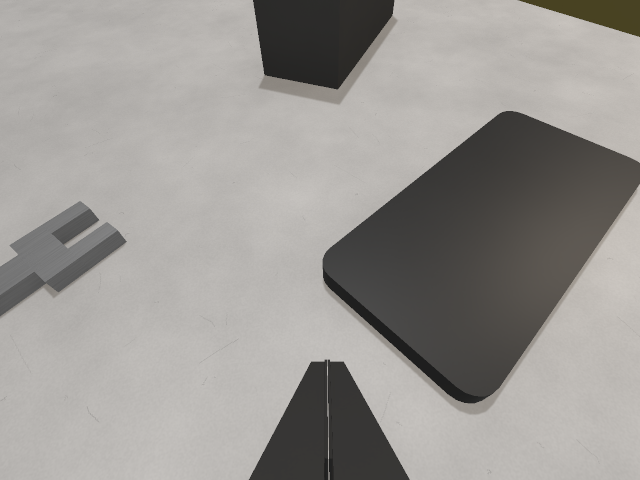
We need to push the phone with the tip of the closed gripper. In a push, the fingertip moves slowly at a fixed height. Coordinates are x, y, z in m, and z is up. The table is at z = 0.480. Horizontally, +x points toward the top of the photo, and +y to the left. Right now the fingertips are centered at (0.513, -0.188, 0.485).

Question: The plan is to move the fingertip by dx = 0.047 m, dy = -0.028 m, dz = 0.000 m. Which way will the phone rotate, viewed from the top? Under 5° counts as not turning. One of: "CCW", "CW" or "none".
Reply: CW
